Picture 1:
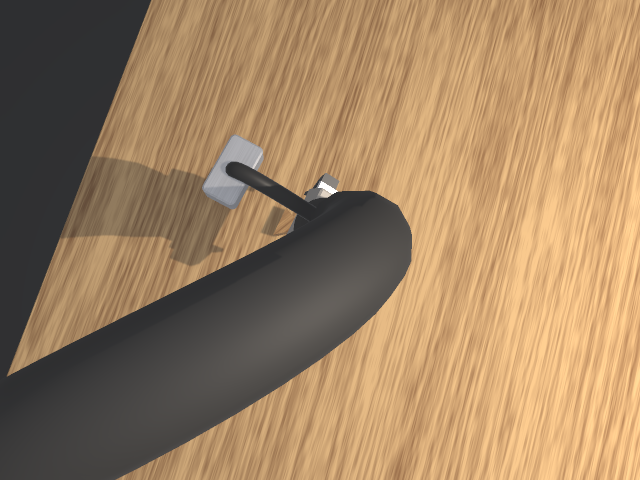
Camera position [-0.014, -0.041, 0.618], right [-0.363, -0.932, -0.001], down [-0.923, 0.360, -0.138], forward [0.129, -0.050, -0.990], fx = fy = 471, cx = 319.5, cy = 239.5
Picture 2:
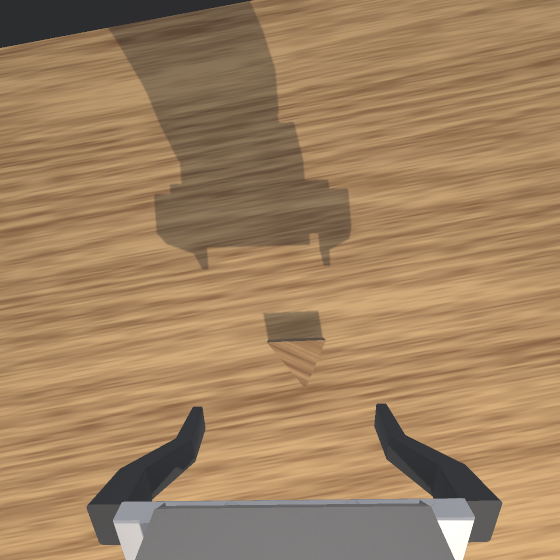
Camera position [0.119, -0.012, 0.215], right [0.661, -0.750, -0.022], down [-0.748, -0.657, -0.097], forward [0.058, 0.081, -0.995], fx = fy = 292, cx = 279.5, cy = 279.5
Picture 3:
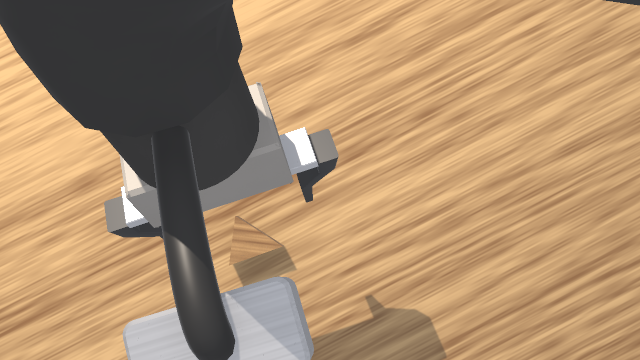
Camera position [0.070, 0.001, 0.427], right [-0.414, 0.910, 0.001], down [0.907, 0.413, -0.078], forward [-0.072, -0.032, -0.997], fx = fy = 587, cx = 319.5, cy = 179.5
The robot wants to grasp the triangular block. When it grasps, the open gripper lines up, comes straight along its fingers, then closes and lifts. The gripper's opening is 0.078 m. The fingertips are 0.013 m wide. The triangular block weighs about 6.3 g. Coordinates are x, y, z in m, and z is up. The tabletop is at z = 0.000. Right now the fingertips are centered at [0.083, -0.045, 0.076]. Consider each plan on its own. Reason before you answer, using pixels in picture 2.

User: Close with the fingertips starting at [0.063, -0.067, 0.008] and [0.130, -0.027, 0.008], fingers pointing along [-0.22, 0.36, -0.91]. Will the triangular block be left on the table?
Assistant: Open fingertips: [293, 424] and [312, 310]
Their height above the table: 0.008 m
Way in: clear.
The fingers overlap it by 0.012 m from their tips.
Width at the pads: 0.032 m
Once gripped, the pads press on it head-on.
Weight: about 6.3 g
Center of mass: [298, 354]
The pads can hold that.
Answer: No

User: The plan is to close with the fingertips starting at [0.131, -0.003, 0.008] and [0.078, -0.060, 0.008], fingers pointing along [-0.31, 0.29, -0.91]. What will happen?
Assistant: Open fingertips: [288, 287] and [300, 401]
Their height above the table: 0.008 m
Way in: clear.
The fingers overlap it by 0.013 m from their tips.
Width at the pads: 0.030 m
Once gripped, the pads press on it head-on.
Weight: about 6.3 g
Center of mass: [298, 354]
The pads can hold that.
Answer: It's held firmly, and lifts cleanly.

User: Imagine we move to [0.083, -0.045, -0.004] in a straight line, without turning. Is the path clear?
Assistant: Path of the gripper's tip: [289, 416] to [288, 376]
Height above the table: 0.076 m to -0.004 m
After 0.075 m, a finger hits the table at [233, 387].
Answer: No

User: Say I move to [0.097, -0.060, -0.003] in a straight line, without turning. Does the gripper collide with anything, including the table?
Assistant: Path of the gripper's tip: [289, 416] to [317, 375]
Height above the table: 0.076 m to -0.003 m
After 0.077 m, a finger hits the table at [260, 385].
Answer: Yes
